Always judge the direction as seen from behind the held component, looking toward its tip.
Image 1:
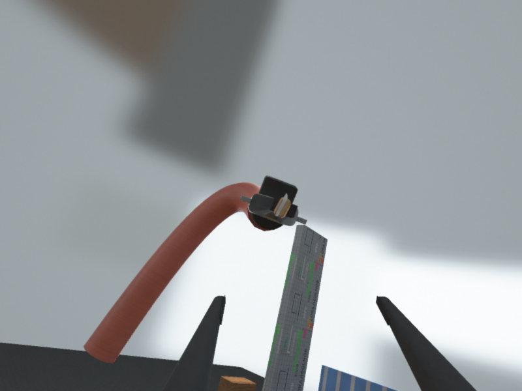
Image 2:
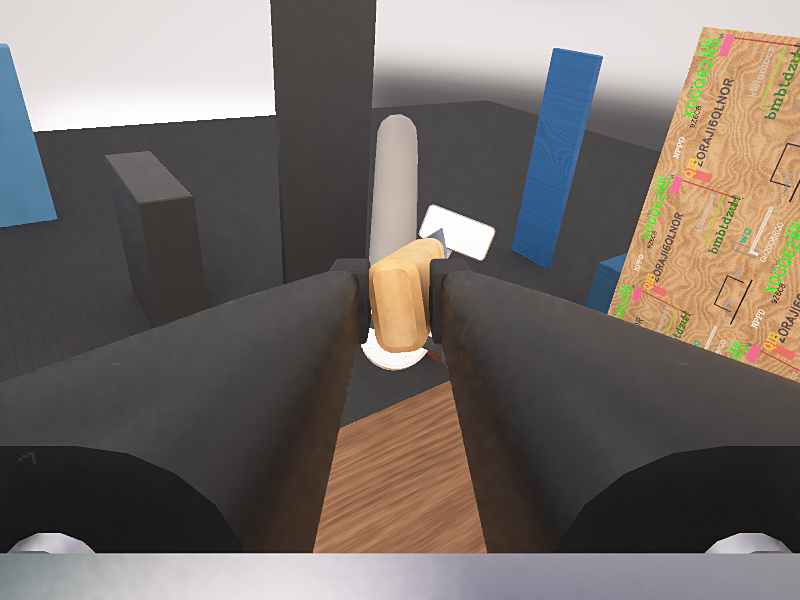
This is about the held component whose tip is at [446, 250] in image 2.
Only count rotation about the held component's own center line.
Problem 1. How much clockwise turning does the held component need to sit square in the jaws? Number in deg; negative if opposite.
8.3
